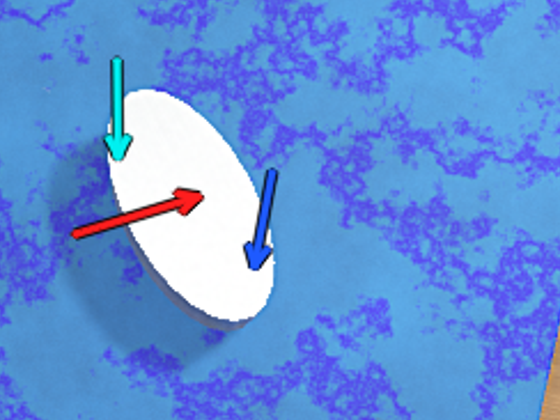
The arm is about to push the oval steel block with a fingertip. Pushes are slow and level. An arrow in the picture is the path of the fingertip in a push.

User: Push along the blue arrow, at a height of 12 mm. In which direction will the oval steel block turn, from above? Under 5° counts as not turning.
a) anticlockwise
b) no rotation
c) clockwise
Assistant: c
